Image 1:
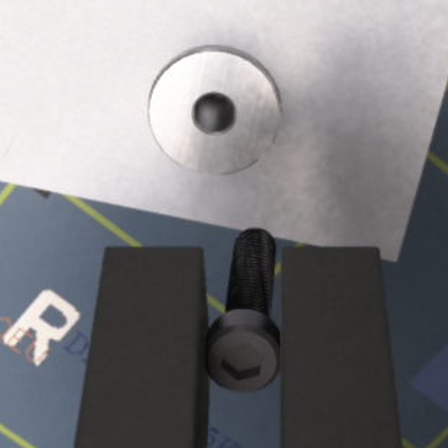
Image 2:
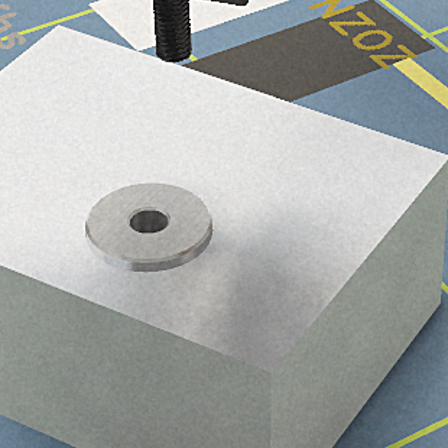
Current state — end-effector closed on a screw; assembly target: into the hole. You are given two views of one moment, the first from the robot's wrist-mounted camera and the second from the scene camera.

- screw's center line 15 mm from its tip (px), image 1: (248, 305)
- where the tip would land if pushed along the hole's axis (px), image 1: (259, 147)
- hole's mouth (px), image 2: (149, 219)
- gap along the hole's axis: 33.7 mm
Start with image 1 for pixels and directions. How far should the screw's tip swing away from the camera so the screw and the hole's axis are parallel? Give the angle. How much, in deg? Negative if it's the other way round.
1
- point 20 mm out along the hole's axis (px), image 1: (207, 164)
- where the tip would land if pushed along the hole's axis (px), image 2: (177, 248)
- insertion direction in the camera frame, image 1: [0.00, -0.36, 0.93]
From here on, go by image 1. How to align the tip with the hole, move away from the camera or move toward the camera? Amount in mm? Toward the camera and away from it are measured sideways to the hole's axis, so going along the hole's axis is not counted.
4.3 mm toward
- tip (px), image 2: (174, 53)
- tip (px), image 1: (255, 245)
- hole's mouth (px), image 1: (214, 113)
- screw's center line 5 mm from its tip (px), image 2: (172, 22)
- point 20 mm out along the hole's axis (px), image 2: (146, 108)
